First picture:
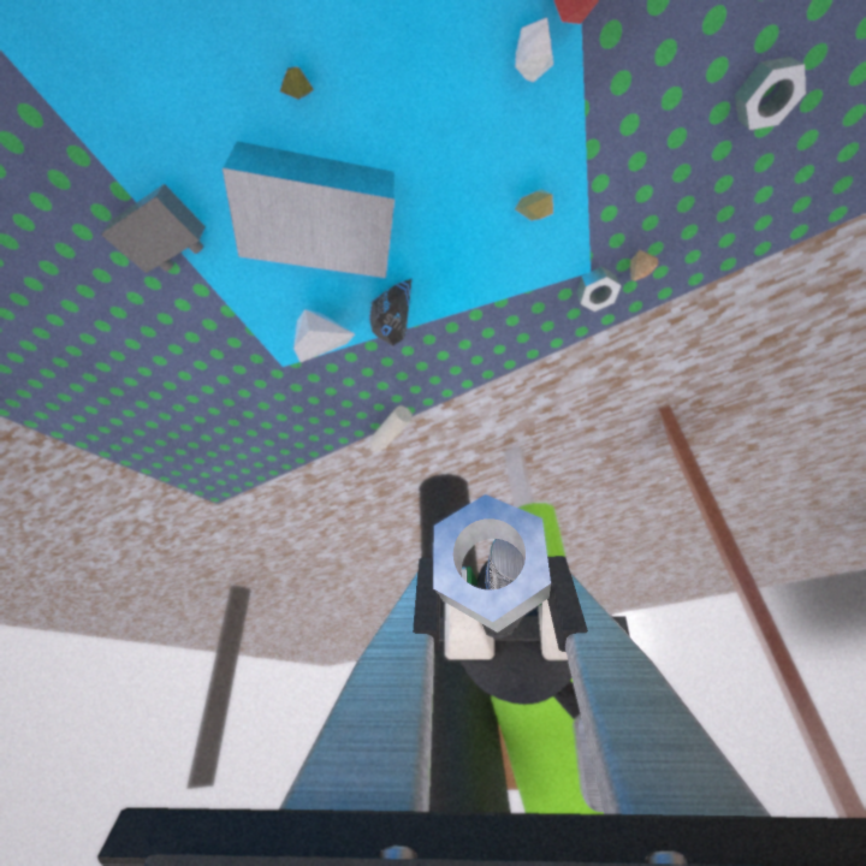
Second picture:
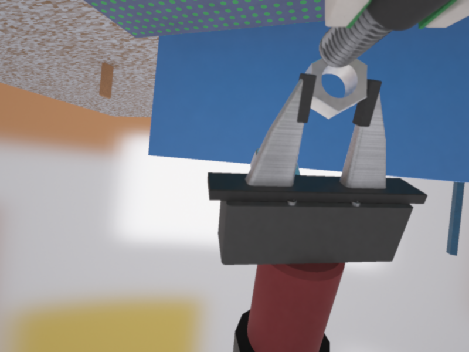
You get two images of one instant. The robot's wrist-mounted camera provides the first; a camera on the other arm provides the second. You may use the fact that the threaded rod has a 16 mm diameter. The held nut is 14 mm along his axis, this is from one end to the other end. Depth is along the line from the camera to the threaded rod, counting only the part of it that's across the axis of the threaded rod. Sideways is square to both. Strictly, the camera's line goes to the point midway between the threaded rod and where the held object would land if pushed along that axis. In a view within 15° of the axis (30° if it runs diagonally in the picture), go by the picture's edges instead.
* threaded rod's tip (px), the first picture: (517, 553)
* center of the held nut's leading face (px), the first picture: (493, 569)
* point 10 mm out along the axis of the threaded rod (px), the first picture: (521, 541)
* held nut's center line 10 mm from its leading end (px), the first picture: (490, 557)
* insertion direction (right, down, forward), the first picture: [0.05, 0.53, 0.85]
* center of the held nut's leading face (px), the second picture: (339, 80)
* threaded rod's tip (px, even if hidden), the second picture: (335, 50)
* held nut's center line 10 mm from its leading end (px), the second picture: (331, 87)
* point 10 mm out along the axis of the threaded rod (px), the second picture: (324, 60)
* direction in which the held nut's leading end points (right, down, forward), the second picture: [0.02, -0.02, -1.00]
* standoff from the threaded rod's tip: 11.3 mm
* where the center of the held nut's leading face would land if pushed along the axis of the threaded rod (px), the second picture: (353, 70)
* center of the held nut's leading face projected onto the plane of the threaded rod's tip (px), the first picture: (491, 581)
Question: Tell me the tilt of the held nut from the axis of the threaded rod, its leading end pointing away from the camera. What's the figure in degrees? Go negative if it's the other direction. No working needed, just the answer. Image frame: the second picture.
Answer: -7
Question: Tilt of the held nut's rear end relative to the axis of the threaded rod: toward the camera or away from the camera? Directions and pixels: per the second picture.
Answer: away
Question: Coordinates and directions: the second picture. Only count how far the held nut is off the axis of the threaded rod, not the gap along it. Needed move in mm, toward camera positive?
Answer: 1.1 mm
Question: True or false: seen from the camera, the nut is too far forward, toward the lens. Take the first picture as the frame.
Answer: True
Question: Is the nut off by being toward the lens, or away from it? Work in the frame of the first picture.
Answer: Toward the lens, 10.0 mm.
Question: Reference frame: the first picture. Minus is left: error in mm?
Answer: -4.8 mm
